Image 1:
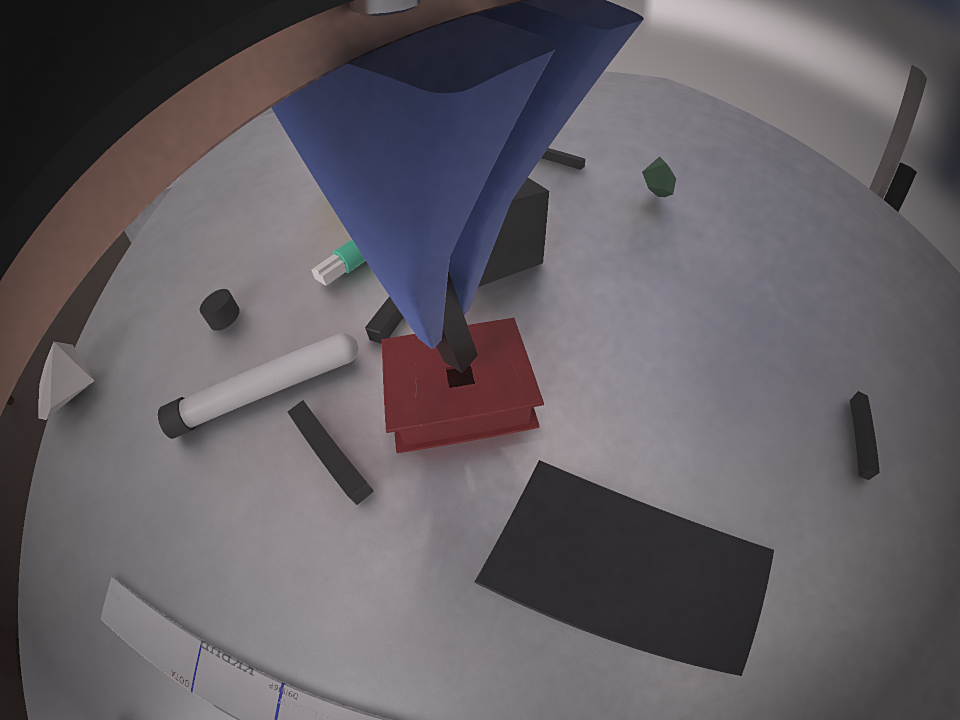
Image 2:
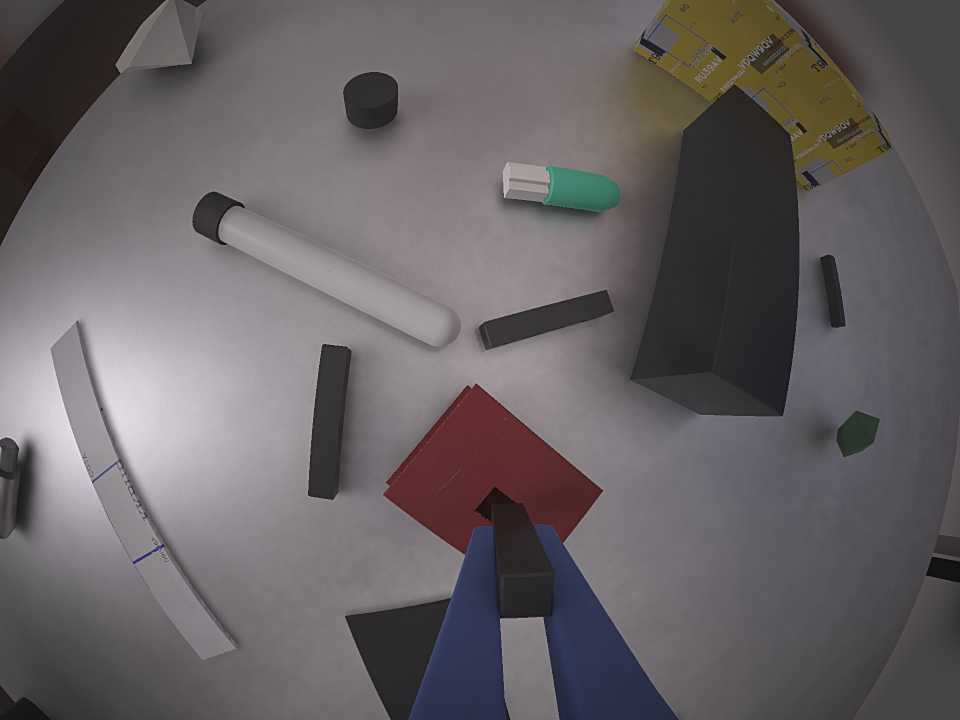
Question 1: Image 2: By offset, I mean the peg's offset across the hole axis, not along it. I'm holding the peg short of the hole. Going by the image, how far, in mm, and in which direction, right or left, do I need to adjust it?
0.9 mm, left
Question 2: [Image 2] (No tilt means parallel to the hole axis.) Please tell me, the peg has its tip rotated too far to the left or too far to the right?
Too far to the right.
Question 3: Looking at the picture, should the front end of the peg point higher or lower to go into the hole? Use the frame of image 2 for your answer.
higher
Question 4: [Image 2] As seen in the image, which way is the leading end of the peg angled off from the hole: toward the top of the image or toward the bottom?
bottom
